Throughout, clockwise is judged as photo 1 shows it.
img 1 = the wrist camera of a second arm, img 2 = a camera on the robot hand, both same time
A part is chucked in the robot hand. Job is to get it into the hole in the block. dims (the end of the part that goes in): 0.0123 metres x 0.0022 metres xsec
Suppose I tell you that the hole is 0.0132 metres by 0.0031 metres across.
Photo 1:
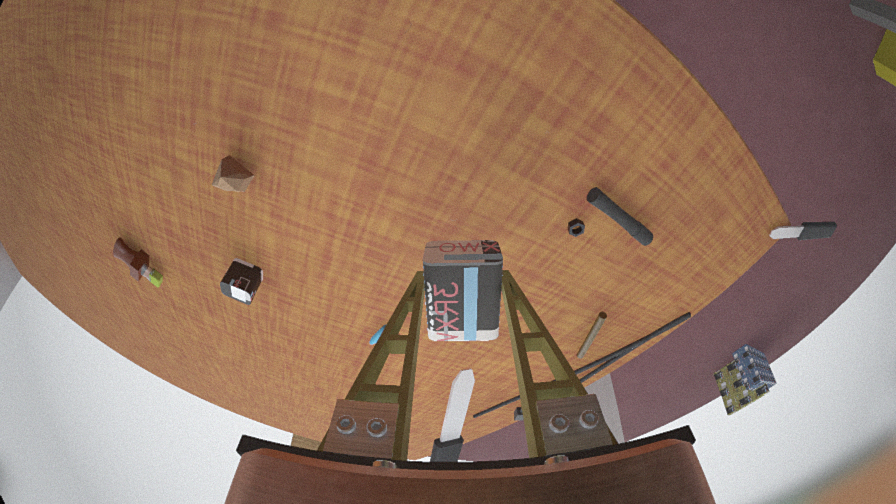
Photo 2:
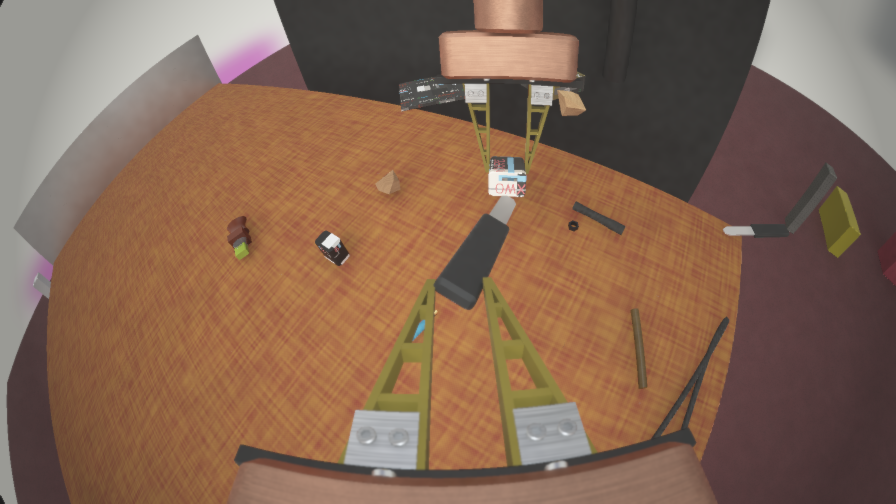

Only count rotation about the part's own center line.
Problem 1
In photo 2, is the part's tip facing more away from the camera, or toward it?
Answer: Away

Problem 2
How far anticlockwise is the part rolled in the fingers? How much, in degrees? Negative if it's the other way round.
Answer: +27
